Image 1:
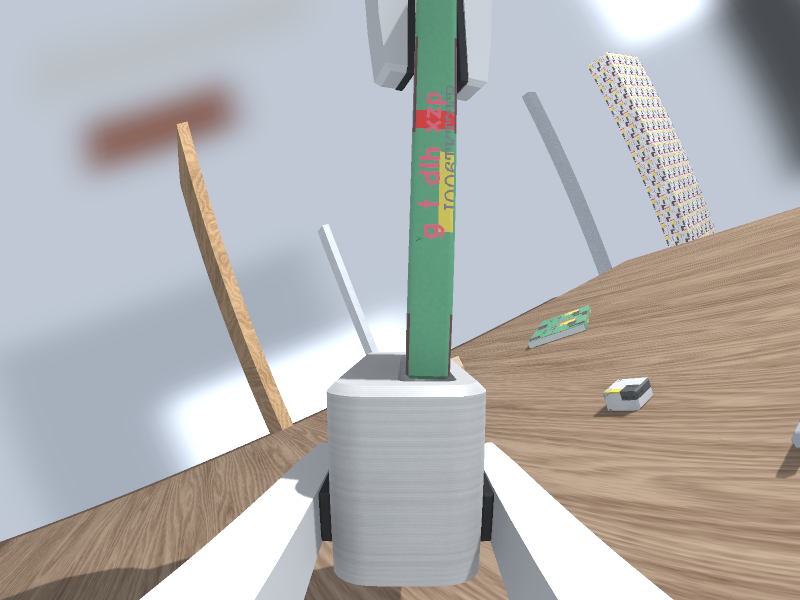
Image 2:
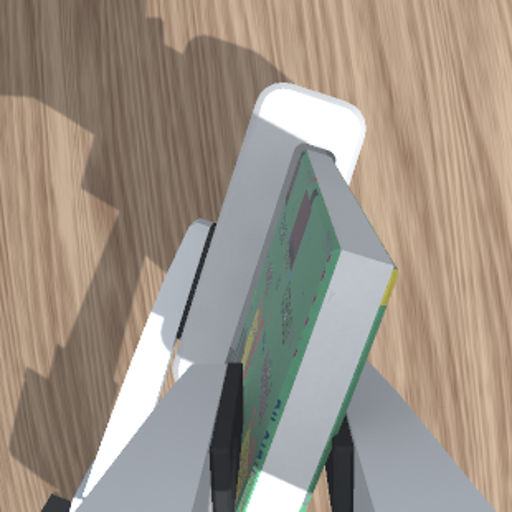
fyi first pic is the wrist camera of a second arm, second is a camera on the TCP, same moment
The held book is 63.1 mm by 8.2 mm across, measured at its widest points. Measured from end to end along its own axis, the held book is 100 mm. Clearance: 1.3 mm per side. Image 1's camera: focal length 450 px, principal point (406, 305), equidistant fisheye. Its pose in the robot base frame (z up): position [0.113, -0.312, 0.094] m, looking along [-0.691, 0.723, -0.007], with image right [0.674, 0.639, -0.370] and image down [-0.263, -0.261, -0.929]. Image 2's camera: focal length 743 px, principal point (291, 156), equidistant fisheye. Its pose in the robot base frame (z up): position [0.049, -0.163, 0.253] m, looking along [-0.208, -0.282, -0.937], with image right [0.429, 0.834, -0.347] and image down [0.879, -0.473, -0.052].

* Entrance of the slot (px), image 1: (421, 364)
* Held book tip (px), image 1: (422, 352)
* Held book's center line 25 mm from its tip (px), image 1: (425, 252)
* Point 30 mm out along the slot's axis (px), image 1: (421, 245)
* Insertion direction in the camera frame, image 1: [0.00, 1.00, -0.04]
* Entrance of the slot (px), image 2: (277, 270)
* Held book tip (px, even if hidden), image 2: (278, 272)
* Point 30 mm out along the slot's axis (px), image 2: (277, 295)
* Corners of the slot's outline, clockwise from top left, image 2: (297, 140), (338, 153), (258, 393), (218, 381)
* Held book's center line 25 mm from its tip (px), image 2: (278, 304)
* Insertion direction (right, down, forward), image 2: [-0.02, -0.03, 1.00]
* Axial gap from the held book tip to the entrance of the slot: 3.0 mm
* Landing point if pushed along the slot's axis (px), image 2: (278, 270)
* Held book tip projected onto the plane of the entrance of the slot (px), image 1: (422, 364)

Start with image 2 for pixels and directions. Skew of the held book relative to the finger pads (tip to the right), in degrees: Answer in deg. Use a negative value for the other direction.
0

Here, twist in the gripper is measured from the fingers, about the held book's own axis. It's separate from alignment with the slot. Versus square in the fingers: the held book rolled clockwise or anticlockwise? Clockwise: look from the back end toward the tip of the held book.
Clockwise

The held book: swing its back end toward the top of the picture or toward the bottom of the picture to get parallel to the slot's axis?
Up

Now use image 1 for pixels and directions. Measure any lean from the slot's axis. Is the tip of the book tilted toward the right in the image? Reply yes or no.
no

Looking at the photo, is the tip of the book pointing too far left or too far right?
It's pointing too far left.
